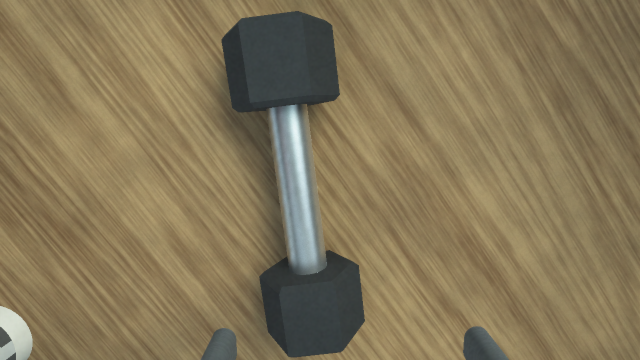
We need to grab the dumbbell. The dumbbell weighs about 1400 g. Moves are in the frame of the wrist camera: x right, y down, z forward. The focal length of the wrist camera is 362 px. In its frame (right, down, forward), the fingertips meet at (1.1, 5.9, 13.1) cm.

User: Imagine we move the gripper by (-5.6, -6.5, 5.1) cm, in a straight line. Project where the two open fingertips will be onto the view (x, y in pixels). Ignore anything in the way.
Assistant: (150, 168) and (311, 166)

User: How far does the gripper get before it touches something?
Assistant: All the way

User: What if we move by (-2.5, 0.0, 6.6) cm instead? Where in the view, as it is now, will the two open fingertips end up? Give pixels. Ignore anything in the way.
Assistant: (220, 288) and (369, 287)
